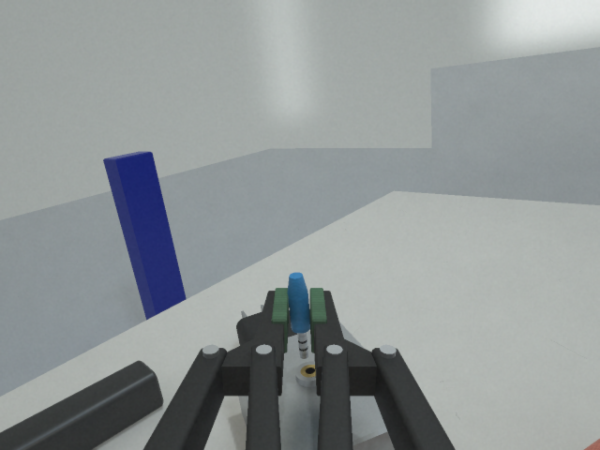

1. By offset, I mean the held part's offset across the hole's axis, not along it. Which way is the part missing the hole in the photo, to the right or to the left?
It's missing it to the left.

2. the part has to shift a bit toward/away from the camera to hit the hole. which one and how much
toward, 6 mm

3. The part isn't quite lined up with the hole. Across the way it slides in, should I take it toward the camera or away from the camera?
toward

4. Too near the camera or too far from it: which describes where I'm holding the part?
Too far from it.

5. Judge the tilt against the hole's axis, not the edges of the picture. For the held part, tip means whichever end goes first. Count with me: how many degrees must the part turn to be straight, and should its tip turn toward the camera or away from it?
3 degrees, toward the camera.

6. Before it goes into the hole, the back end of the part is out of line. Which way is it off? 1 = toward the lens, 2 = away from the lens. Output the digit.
1
